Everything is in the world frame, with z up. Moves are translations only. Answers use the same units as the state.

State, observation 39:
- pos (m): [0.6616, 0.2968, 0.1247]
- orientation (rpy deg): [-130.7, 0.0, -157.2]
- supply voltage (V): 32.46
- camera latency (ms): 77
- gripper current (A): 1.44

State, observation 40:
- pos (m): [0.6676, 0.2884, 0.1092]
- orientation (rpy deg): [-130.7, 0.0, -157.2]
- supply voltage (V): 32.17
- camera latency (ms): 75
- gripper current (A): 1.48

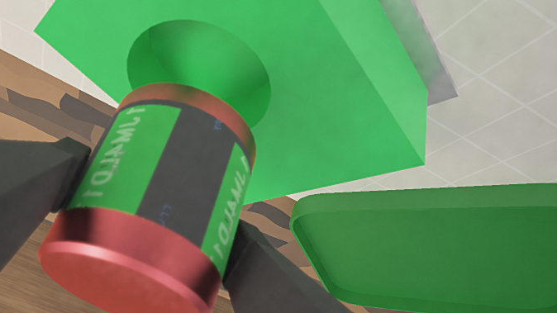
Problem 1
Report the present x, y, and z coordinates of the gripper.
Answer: [0.6676, 0.2884, 0.1092]

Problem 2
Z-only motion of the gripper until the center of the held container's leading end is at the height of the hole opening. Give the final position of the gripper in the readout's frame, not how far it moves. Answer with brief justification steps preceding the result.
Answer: Now at [0.6676, 0.2884, 0.1092]
Move by [0.0000, 0.0000, -0.0277]
x: 0.6676 + 0.0000 = 0.6676
y: 0.2884 + 0.0000 = 0.2884
z: 0.1092 - 0.0277 = 0.0815
Answer: [0.6676, 0.2884, 0.0815]

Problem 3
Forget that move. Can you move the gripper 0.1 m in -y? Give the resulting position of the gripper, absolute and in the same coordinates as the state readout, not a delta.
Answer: [0.6676, 0.1884, 0.1092]
